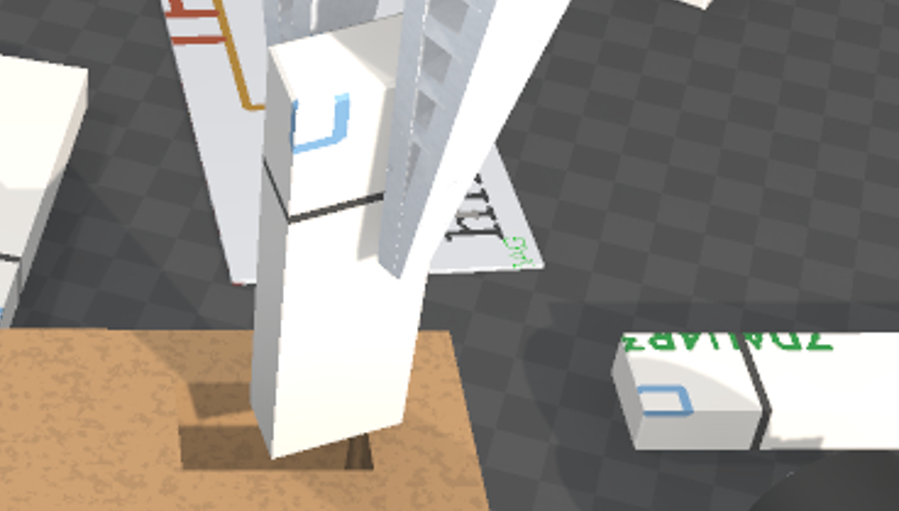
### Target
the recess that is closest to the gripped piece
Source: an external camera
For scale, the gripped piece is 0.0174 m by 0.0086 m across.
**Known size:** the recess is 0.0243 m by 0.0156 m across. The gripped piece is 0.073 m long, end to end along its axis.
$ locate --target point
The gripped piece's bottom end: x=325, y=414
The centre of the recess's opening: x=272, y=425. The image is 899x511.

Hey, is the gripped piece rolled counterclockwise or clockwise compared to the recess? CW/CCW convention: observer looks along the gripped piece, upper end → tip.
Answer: Counterclockwise

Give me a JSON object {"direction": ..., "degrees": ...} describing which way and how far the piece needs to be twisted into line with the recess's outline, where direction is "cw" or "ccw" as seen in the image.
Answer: {"direction": "cw", "degrees": 14}

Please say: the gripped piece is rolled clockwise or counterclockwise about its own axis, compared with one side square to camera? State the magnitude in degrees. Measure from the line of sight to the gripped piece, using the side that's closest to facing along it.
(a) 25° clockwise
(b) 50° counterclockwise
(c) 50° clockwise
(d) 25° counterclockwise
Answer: d

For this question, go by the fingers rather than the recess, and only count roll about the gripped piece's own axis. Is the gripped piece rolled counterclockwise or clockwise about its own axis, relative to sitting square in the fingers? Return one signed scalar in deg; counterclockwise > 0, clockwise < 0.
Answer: -24

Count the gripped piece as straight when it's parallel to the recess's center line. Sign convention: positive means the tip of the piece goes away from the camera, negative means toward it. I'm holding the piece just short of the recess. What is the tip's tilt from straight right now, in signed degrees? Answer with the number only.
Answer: 16

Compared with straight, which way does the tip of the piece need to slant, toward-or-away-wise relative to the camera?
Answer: Toward the camera

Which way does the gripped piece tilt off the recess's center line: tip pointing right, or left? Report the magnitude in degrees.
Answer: Right, 2°

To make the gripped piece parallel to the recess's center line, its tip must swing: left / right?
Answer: Left

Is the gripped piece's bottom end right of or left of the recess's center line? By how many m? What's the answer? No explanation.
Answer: Right, 0.0064 m

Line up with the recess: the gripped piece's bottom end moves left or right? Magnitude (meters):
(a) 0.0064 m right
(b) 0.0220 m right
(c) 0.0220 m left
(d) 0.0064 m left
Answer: d
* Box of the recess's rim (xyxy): [174, 383, 374, 470]
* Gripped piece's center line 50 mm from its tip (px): x=350, y=189
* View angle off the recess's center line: 45°
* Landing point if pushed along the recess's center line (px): x=323, y=426
